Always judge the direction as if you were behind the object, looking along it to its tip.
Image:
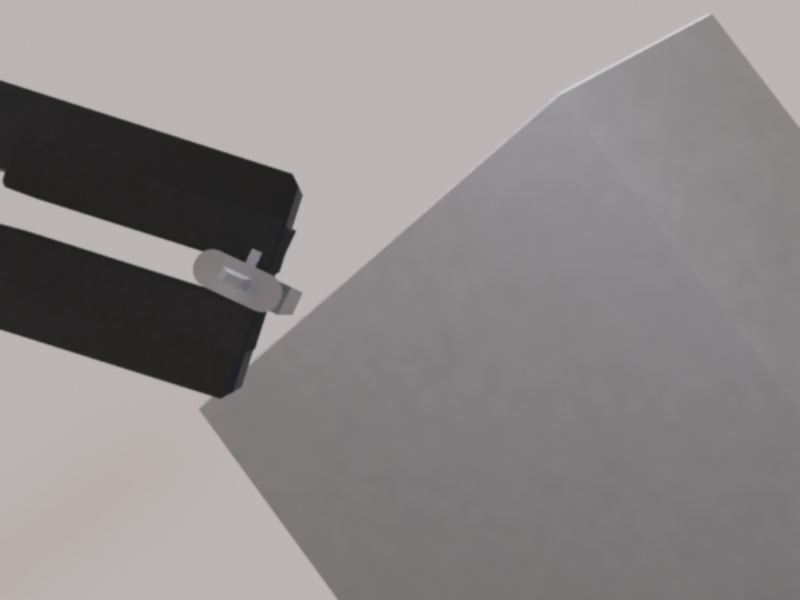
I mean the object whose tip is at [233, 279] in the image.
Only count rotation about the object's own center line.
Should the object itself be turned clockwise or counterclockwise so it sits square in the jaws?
clockwise
